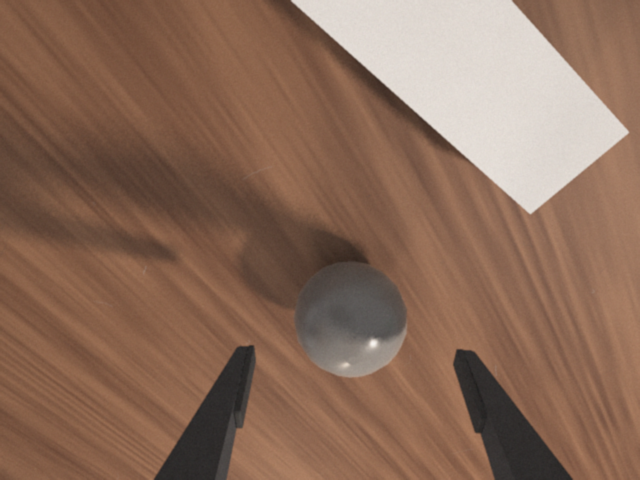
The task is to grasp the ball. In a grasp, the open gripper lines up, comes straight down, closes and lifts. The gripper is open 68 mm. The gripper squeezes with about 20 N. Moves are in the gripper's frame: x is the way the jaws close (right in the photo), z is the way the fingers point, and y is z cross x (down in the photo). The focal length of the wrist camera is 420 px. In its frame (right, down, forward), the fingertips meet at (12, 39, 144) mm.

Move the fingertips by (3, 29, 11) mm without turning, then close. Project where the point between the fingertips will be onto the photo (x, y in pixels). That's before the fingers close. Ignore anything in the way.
(356, 385)

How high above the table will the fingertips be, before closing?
31 mm

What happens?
The fingers miss it, and close on air.

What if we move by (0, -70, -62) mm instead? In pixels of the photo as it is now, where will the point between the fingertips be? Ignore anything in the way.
(402, 323)
